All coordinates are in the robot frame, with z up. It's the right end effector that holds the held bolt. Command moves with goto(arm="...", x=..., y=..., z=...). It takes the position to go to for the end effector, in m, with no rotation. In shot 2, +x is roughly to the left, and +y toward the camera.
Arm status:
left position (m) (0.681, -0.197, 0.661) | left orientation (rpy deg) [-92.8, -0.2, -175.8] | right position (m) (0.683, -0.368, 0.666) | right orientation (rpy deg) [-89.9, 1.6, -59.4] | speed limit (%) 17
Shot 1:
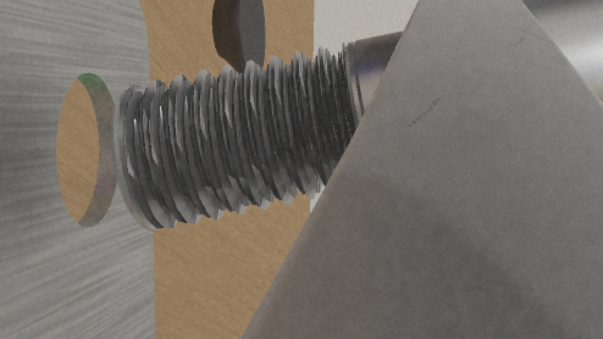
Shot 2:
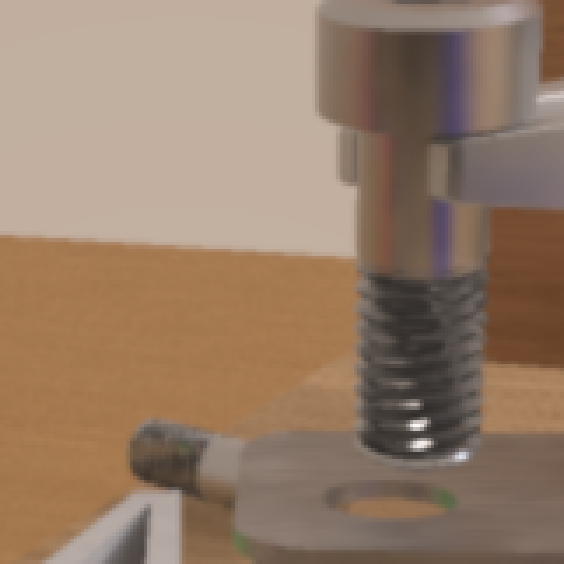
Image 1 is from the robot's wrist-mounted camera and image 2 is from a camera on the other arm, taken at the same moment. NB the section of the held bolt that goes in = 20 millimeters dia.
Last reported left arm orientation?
[-92.8, -0.2, -175.8]

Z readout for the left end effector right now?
0.661 m
